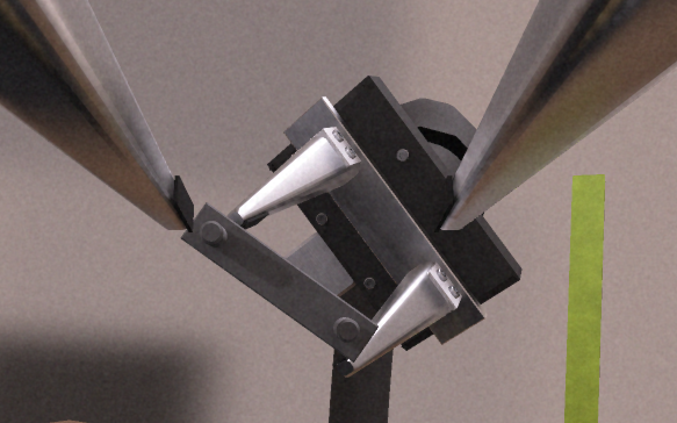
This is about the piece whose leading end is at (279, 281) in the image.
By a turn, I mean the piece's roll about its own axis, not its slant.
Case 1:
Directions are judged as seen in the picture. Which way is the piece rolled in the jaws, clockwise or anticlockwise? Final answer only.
anticlockwise

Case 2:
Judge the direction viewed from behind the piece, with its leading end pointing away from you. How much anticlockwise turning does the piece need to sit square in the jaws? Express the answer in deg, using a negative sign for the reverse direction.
17.6

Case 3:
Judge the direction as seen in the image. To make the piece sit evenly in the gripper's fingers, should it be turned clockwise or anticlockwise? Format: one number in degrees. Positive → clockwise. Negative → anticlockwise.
17.6
